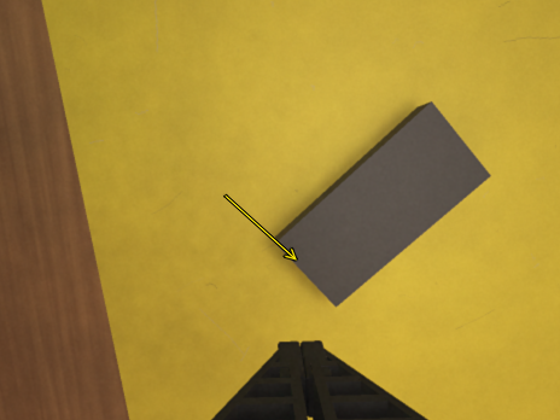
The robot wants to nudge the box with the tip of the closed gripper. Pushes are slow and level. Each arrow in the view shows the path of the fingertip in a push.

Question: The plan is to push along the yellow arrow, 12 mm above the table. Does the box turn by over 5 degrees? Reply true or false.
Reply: true
